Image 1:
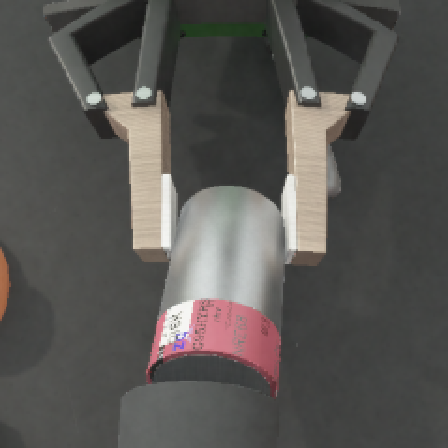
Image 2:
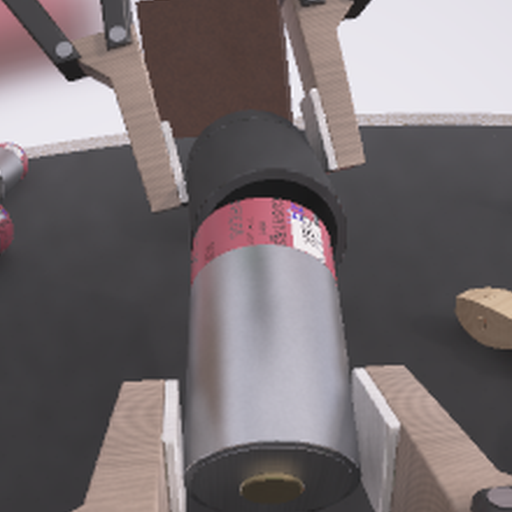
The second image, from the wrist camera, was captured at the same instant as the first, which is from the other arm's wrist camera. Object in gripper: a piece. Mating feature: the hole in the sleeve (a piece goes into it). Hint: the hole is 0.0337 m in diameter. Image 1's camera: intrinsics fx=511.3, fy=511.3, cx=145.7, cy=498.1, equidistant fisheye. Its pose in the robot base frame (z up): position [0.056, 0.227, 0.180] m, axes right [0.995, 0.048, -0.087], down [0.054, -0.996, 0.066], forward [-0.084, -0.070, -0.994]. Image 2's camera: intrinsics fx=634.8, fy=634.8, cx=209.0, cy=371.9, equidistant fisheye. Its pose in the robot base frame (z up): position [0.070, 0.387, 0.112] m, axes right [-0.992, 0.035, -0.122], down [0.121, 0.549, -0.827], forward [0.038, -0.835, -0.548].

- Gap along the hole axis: 4 mm
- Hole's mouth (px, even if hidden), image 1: [200, 403]
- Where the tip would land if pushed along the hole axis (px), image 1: [211, 404]
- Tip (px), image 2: [261, 249]
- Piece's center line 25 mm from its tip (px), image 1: [221, 311]
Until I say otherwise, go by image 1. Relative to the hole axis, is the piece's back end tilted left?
No
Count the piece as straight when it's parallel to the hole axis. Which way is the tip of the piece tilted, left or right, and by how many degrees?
Left, 5.1 degrees
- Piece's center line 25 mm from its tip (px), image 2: [265, 331]
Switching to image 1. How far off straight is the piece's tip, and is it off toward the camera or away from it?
13.6°, toward the camera
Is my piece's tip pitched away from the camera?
No.
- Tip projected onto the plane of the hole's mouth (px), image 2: [259, 241]
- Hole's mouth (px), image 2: [270, 241]
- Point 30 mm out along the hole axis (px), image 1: [203, 295]
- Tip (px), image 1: [211, 388]
